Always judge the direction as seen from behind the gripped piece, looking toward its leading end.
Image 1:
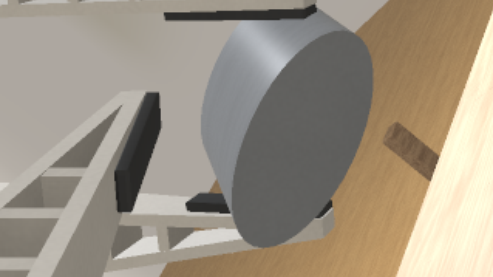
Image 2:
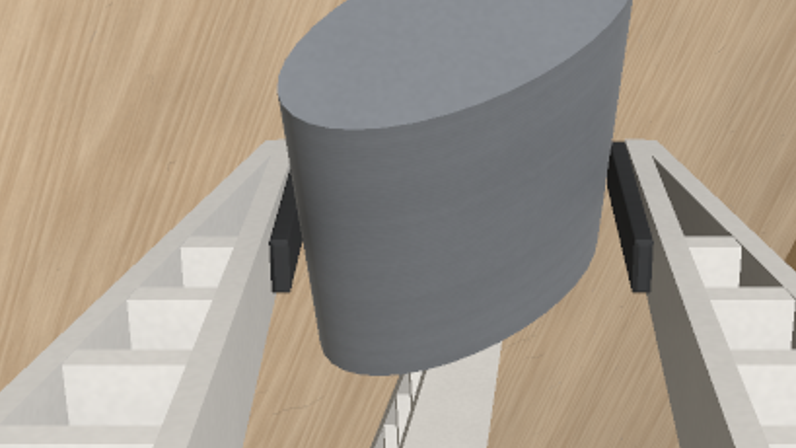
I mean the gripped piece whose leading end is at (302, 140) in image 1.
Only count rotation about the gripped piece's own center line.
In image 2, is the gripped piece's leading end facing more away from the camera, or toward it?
Away

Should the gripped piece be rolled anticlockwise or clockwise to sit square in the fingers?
Clockwise
